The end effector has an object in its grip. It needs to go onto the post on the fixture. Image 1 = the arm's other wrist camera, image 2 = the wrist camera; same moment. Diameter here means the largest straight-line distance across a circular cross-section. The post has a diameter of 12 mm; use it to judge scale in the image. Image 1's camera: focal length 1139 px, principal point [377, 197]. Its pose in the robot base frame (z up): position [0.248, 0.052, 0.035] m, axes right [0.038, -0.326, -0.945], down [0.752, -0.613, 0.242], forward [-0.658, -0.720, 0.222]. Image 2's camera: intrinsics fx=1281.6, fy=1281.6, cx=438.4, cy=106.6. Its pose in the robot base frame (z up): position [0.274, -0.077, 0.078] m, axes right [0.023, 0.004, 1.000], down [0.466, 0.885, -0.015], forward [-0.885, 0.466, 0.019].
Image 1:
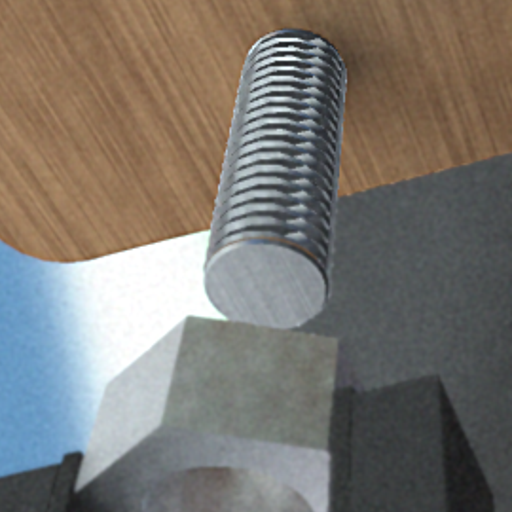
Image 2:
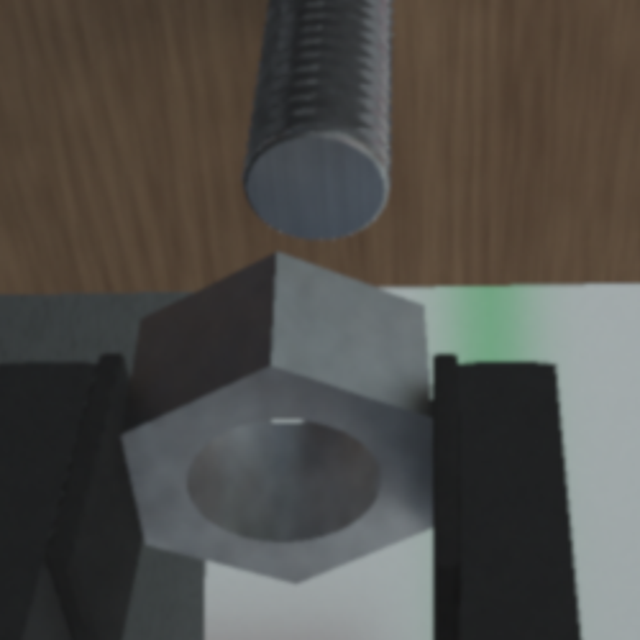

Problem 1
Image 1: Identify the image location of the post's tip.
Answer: [265, 288]

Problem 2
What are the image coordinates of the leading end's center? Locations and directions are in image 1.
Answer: [248, 403]

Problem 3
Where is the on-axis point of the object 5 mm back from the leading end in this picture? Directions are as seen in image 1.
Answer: [239, 456]

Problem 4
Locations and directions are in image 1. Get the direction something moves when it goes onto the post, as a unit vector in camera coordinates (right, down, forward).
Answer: [0.02, -0.63, 0.77]

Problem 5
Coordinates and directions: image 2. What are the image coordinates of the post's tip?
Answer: [316, 190]

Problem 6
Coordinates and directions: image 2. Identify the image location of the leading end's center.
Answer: [289, 364]

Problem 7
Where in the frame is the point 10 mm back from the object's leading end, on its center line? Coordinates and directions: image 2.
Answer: [284, 481]

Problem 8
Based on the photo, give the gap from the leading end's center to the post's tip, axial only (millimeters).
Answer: 15.8 mm

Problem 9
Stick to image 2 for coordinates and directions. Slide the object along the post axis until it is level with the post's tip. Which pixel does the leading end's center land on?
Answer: [302, 213]

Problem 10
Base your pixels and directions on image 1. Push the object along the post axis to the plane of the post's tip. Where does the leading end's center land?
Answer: [267, 266]

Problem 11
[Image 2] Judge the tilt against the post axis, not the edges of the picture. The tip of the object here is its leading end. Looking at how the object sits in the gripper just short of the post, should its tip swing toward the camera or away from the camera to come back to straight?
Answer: Its tip should swing 2° toward the camera.

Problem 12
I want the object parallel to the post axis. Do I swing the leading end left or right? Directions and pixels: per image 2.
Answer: Right

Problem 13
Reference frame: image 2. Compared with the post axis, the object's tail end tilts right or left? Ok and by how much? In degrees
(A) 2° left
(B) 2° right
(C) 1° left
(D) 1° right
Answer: B

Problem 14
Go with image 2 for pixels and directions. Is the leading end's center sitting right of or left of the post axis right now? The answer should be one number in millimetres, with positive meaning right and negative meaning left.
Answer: -0.9

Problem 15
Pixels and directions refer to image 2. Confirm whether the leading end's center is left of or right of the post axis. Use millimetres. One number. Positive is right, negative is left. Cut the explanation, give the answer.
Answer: -0.9

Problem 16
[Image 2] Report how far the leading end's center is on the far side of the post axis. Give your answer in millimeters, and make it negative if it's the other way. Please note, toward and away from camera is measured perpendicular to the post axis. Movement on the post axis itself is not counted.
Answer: 2.6

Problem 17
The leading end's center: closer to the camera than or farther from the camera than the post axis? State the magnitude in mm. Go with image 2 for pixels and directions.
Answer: Farther, 2.6 mm

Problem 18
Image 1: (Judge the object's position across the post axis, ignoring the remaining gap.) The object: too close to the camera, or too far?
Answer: Too close
